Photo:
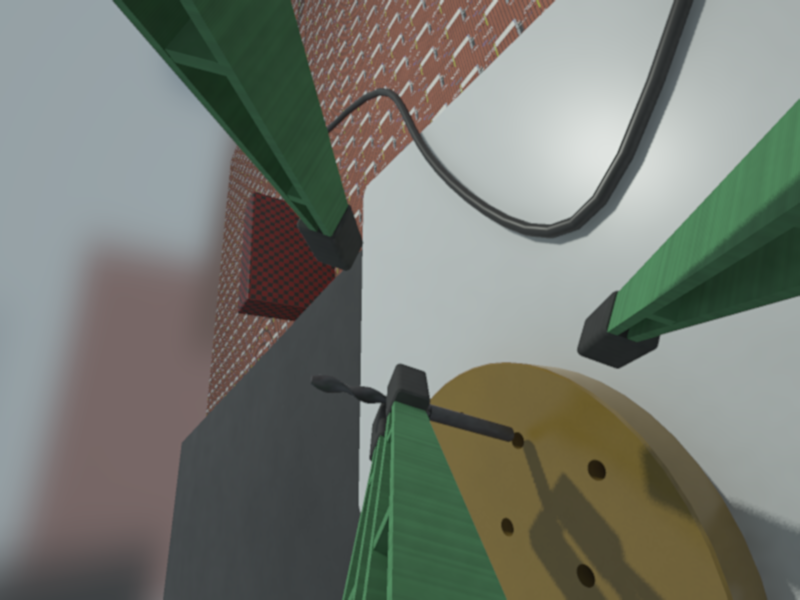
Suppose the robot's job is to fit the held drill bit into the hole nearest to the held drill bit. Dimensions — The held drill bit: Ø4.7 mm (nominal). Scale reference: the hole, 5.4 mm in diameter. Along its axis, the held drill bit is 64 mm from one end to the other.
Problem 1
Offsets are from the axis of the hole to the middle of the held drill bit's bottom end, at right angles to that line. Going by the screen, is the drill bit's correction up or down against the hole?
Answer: The correction is down on the screen.
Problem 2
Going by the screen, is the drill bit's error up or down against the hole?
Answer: The error is up on the screen.
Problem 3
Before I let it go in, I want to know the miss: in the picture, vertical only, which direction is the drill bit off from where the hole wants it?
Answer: Up
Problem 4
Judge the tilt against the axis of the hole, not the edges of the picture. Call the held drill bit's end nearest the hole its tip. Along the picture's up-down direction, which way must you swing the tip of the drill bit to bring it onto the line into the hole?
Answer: Upward
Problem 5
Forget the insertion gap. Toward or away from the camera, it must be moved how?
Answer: Away from the camera
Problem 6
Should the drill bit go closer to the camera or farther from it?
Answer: Farther
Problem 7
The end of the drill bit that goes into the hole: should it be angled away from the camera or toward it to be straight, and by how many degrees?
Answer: Away from the camera, 14°
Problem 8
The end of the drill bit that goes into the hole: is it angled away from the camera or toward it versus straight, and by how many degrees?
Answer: Toward the camera, 14°
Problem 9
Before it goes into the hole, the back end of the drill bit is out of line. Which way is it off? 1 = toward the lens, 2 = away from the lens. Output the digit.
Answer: 2
